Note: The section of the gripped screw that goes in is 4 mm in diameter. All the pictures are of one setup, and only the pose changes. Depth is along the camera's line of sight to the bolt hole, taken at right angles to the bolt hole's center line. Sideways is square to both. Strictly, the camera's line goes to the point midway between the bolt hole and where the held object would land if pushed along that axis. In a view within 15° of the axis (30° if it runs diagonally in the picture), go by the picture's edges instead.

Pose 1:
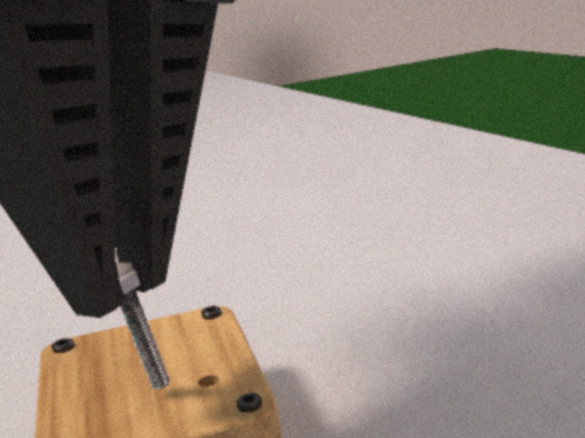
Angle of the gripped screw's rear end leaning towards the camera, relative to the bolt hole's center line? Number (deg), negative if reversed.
6.6

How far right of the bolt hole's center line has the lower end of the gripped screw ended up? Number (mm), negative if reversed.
-9.6
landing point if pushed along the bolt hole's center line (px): (163, 395)

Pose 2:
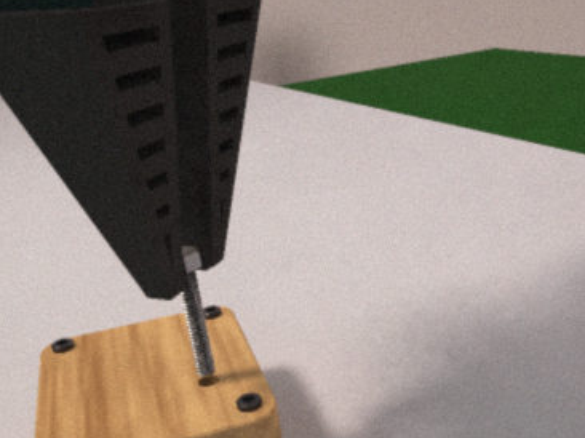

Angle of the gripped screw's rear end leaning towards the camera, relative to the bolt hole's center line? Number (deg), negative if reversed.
0.0

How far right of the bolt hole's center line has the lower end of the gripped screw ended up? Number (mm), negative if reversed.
0.0
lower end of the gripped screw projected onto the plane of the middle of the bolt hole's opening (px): (208, 380)

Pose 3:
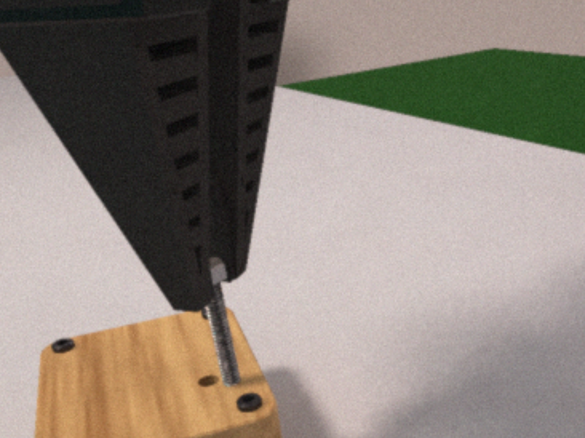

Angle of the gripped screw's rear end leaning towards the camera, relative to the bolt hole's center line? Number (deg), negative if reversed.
1.4

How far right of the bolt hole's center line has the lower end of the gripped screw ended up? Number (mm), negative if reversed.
4.9
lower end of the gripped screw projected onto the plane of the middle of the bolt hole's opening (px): (232, 383)

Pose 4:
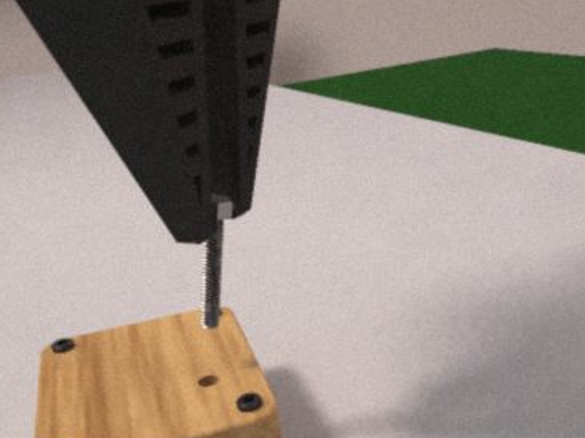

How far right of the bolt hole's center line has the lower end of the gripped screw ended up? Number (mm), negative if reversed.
2.7
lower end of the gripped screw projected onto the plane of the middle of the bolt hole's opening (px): (218, 369)

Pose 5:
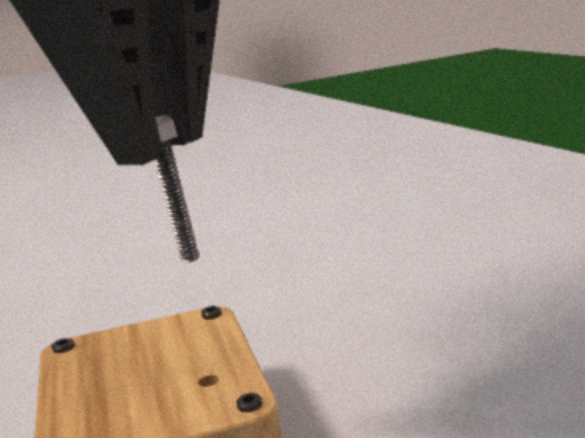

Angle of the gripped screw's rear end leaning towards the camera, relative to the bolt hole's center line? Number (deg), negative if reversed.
1.4

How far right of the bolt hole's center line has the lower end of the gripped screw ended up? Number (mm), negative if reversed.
1.5
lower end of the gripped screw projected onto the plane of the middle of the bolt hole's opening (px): (213, 371)

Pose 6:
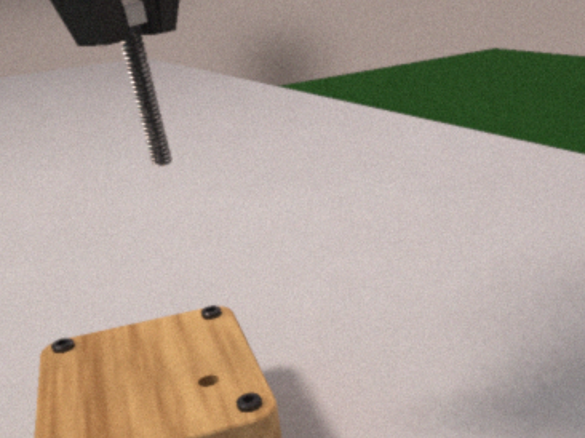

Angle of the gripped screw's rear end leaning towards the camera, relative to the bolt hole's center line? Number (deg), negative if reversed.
6.8

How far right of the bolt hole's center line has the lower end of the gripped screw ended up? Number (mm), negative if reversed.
-0.1
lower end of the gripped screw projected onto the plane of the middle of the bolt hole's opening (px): (206, 373)

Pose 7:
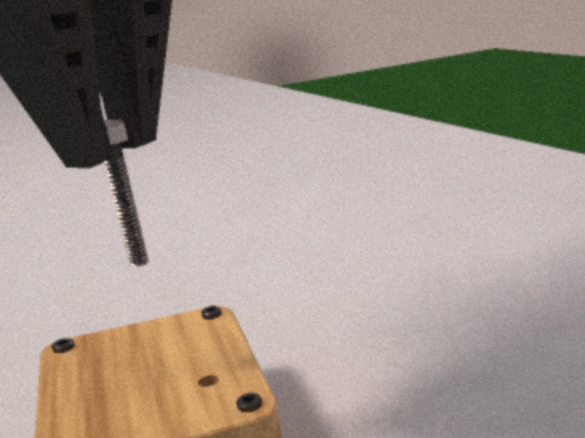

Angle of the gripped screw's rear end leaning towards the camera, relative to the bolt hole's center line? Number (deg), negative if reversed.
-0.1

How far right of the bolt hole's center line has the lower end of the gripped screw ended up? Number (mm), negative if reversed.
-8.4
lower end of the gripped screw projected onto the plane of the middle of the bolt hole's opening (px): (166, 376)

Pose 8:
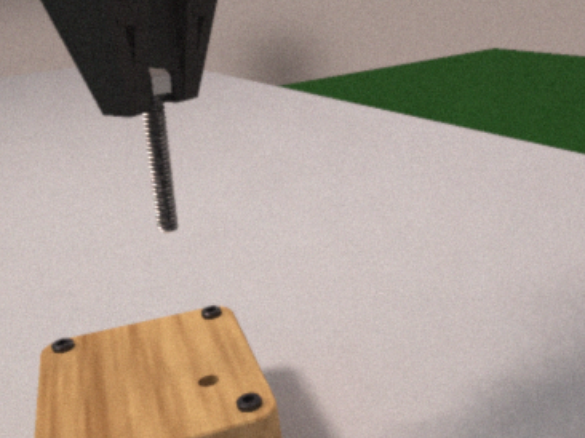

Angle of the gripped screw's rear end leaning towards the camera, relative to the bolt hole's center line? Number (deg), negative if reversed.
2.6

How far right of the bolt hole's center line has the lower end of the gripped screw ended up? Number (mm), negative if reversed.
-1.6
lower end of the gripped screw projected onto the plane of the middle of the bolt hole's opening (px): (202, 391)
